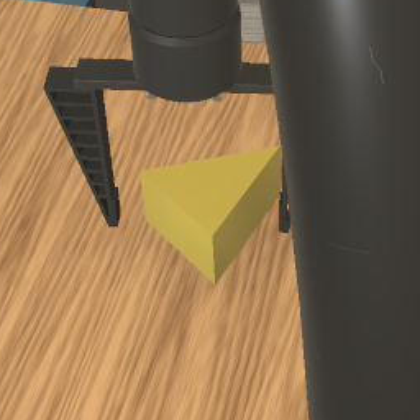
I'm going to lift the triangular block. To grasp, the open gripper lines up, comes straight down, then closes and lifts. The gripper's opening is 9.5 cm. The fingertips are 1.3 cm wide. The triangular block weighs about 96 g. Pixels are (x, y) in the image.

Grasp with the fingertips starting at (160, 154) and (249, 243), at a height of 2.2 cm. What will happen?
It's held firmly, and lifts cleanly.
